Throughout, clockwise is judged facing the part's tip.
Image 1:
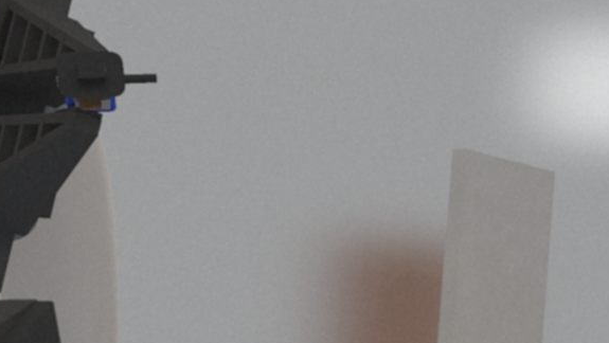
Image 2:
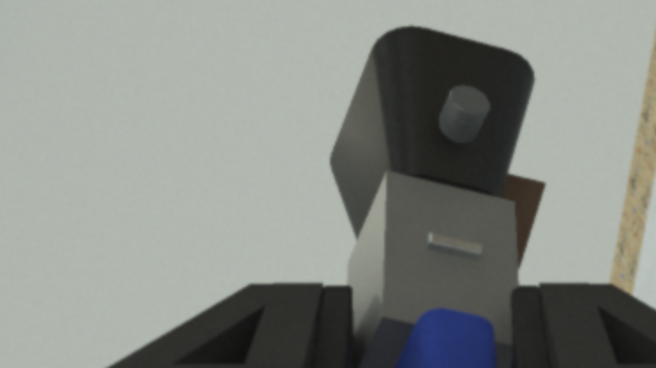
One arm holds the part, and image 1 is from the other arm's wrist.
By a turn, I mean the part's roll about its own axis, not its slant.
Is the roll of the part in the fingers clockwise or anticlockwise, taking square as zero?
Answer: Anticlockwise
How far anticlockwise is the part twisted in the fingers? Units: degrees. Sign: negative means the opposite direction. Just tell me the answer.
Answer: +18.3
